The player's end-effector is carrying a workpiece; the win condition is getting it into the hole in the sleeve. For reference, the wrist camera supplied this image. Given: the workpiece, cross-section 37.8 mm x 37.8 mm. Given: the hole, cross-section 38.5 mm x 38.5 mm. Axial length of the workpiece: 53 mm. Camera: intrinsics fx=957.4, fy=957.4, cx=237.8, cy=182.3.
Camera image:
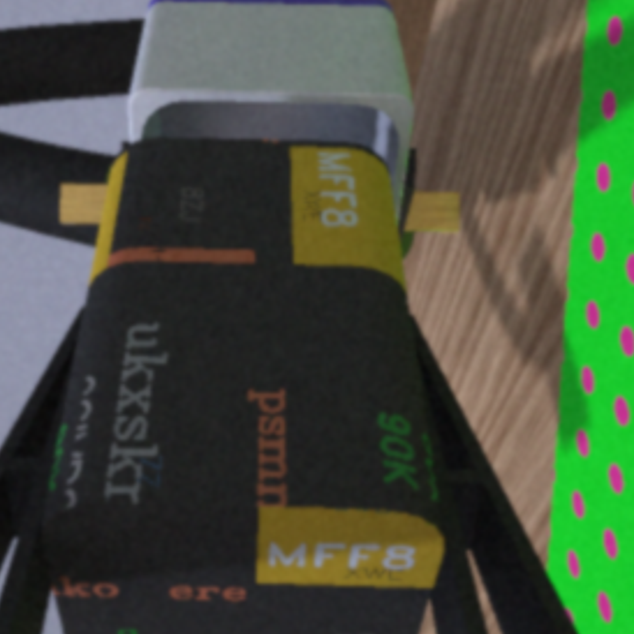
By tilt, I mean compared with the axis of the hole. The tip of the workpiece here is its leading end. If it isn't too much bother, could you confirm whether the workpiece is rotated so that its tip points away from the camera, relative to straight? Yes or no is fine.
No
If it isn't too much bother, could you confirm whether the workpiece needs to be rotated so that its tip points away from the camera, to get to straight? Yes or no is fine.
Yes
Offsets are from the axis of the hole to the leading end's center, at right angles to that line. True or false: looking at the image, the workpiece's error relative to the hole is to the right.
False
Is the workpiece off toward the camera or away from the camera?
toward the camera
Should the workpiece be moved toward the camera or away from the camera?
away from the camera
